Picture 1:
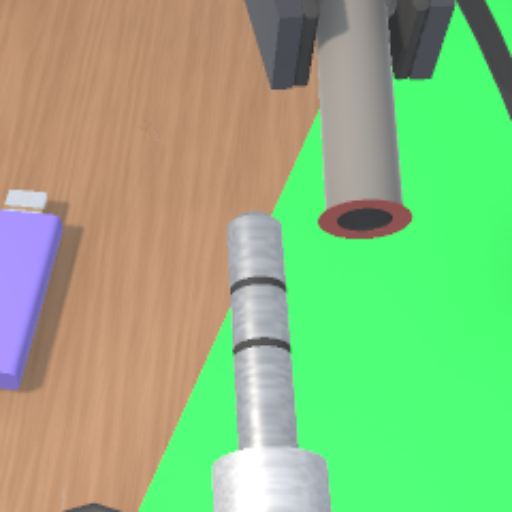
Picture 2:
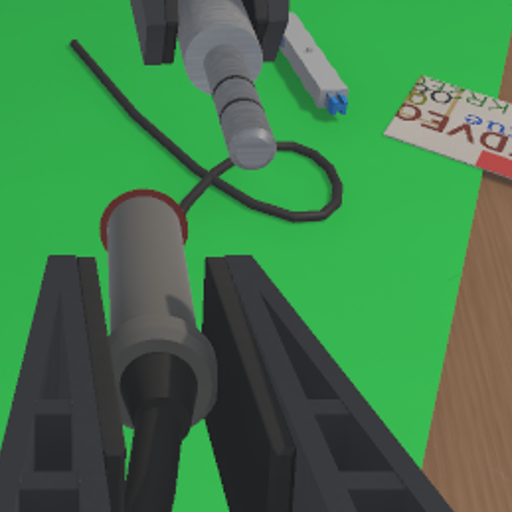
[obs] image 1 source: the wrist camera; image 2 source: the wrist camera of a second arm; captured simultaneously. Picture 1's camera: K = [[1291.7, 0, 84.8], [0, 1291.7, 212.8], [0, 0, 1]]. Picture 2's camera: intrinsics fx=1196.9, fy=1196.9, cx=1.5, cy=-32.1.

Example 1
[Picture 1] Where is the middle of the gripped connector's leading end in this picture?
(253, 221)
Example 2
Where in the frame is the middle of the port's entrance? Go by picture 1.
(364, 219)
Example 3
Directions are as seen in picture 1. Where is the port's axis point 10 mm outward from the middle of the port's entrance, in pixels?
(369, 294)
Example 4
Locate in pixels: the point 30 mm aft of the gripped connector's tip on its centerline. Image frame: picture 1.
(269, 467)
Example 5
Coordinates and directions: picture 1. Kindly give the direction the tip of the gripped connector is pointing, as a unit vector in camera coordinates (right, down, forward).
[0.01, -0.86, 0.51]
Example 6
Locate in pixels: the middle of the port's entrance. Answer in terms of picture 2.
(143, 229)
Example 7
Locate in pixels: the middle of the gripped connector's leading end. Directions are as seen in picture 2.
(253, 152)
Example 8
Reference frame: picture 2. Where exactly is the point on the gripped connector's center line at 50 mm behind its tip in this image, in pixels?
(208, 13)
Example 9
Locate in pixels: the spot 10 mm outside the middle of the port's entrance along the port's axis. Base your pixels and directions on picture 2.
(140, 197)
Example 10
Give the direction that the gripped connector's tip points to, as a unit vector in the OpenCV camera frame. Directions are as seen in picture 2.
[-0.04, 0.33, -0.94]
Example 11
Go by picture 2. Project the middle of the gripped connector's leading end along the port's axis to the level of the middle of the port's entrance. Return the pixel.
(258, 166)
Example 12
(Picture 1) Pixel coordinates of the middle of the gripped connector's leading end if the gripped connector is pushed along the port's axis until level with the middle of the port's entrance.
(252, 186)
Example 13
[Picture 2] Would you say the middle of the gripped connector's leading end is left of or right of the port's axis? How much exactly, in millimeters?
right, 16.0 mm
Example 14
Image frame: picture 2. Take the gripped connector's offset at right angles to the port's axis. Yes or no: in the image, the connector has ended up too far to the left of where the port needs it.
No
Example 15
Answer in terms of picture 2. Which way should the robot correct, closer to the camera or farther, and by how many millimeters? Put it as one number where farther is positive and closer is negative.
+5.9 mm
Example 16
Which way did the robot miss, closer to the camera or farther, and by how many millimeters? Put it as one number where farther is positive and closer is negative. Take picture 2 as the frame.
-5.9 mm
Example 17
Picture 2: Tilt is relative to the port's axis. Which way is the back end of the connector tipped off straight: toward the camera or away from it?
The back end is tipped toward the camera.
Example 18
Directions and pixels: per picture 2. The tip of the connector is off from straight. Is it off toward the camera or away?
away
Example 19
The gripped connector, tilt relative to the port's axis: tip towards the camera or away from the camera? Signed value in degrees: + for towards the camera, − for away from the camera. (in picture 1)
-5
